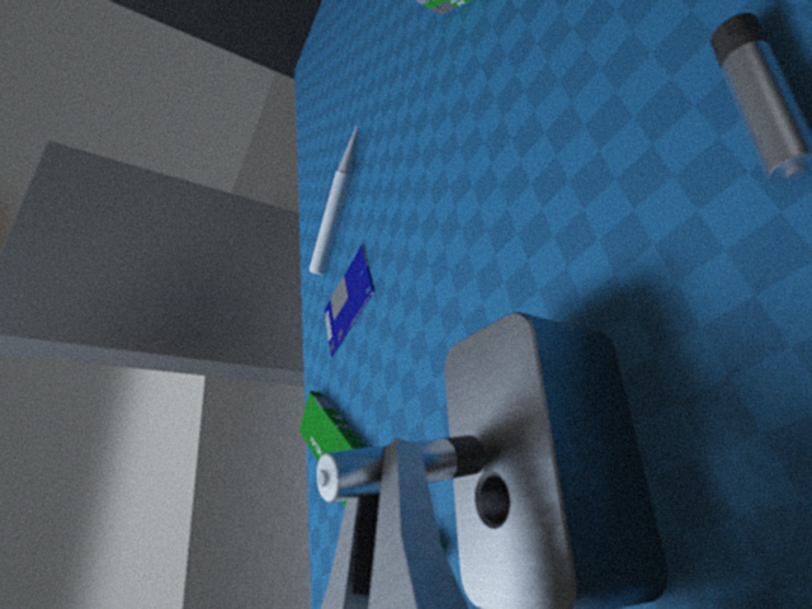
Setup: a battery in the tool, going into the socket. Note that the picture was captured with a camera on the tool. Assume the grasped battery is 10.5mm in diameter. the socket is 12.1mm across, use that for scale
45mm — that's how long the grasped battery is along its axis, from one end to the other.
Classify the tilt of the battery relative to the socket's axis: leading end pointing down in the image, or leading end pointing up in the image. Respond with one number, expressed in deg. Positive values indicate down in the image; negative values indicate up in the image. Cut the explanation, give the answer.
-8

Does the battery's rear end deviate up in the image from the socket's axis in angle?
No

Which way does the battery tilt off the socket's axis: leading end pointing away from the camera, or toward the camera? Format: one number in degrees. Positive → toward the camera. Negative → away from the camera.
-4

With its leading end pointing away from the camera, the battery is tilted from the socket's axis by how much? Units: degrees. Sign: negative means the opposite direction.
4

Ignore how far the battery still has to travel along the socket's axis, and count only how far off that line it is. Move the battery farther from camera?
No

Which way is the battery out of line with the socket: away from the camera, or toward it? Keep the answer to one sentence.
It is out of line away from the camera.

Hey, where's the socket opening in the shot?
(491, 499)

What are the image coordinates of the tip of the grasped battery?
(472, 454)

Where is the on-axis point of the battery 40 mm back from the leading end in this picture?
(342, 475)

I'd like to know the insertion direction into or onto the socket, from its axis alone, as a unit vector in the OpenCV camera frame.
[0.85, 0.18, 0.49]

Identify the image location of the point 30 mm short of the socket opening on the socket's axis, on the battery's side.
(391, 500)

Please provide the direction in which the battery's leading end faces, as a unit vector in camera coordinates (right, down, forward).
[0.80, 0.06, 0.59]

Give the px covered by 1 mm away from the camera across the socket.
2.5

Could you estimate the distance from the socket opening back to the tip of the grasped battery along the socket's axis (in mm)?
2.7 mm

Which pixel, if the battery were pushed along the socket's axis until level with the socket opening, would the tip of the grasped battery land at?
(480, 454)

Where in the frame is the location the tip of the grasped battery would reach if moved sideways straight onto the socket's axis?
(483, 499)

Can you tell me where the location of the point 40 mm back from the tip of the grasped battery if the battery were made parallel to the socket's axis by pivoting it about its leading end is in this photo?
(336, 448)
